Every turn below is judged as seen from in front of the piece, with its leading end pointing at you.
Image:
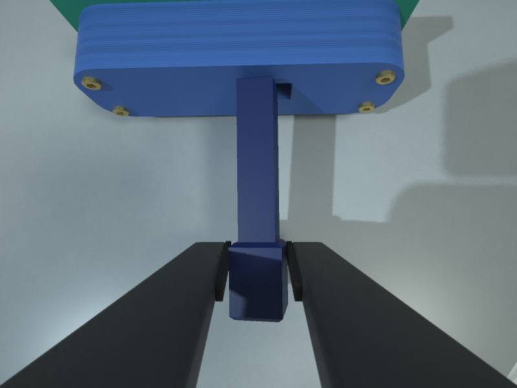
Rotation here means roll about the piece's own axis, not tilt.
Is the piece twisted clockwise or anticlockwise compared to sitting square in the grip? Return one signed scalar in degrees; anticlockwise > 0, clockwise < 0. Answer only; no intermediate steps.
-11
